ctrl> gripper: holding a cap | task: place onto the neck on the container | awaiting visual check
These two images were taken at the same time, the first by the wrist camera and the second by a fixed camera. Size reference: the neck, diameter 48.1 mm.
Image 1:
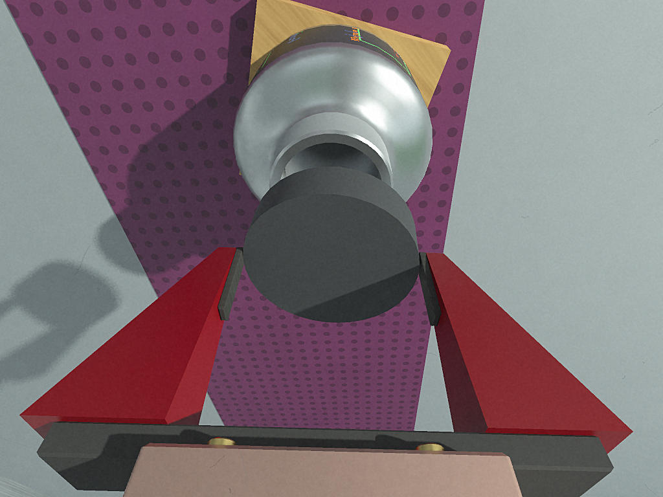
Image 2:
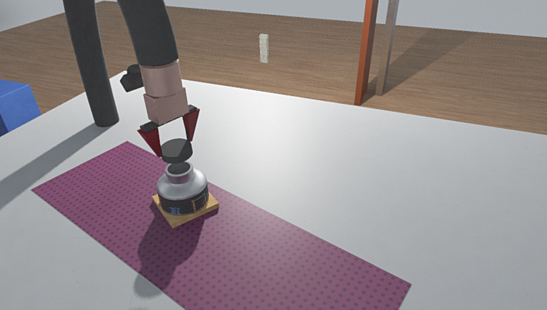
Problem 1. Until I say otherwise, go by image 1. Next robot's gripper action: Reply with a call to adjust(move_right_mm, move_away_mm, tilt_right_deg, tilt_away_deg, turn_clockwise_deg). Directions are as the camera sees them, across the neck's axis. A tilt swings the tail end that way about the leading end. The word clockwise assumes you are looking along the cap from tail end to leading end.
adjust(-1.3, -0.7, 3, -2, 0)
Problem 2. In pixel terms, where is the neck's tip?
(331, 190)
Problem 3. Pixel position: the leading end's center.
(333, 237)
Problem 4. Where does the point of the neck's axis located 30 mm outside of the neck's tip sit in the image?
(329, 239)
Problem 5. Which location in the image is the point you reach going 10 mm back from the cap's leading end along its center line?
(331, 258)
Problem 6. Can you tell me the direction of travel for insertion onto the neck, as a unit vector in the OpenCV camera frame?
[0.02, -0.64, 0.77]
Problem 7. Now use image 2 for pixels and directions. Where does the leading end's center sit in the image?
(177, 154)
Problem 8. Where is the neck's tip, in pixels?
(178, 167)
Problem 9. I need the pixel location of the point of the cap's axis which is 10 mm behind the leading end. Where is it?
(176, 149)
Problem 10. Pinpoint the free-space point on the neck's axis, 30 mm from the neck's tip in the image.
(176, 153)
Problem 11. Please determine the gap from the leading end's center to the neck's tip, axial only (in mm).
28.3
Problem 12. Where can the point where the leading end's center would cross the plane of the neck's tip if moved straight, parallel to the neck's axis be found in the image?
(179, 167)
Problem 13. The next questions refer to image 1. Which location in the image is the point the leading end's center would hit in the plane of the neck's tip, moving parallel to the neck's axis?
(334, 192)
